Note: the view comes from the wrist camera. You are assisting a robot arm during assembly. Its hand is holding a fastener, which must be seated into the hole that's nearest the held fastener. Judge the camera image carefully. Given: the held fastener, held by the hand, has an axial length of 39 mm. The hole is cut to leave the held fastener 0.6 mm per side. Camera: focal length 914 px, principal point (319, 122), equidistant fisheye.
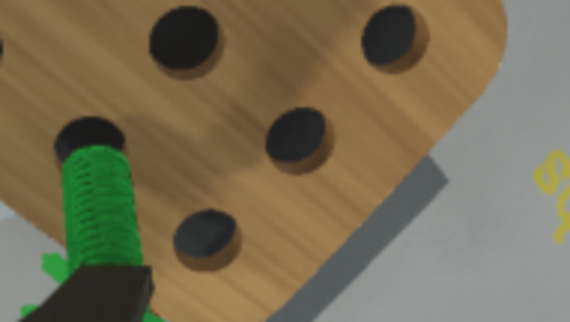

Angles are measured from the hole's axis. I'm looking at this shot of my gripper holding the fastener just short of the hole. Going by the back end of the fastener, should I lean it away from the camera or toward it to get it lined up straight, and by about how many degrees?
Toward the camera, 22.5°
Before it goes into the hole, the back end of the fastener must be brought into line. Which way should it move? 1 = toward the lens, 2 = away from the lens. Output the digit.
1
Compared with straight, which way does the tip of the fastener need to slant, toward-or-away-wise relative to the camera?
Away from the camera
